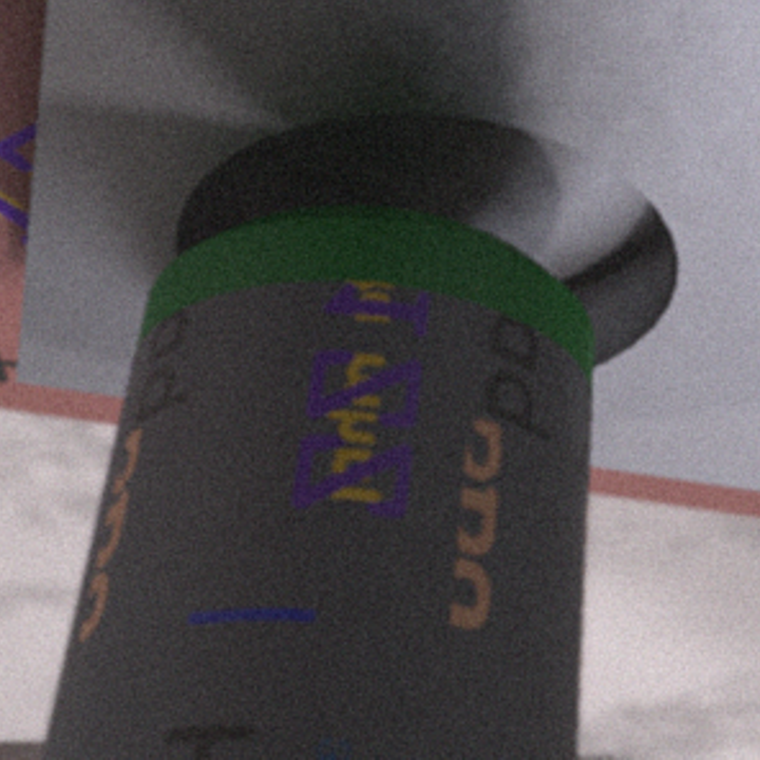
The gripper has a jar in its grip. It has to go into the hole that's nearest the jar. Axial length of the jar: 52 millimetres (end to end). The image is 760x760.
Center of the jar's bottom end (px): [376, 305]
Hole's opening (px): [429, 267]
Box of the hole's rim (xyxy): [176, 113, 677, 394]
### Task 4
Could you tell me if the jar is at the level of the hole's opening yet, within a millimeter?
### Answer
Yes
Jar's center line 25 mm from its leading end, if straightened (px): [319, 721]
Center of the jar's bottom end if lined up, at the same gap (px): [428, 279]
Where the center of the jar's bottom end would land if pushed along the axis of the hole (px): [378, 292]
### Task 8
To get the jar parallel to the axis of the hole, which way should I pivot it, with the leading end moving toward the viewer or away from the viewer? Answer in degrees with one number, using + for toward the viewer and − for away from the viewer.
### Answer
-3.6
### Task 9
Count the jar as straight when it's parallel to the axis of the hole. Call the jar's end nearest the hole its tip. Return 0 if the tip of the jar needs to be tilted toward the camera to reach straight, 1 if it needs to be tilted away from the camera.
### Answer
1
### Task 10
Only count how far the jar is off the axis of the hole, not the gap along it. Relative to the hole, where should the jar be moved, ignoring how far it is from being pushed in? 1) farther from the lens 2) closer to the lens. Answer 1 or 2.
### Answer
2
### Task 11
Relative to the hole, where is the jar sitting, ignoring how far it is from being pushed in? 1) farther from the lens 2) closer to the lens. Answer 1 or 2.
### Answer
1
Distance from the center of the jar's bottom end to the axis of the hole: 4.5 mm
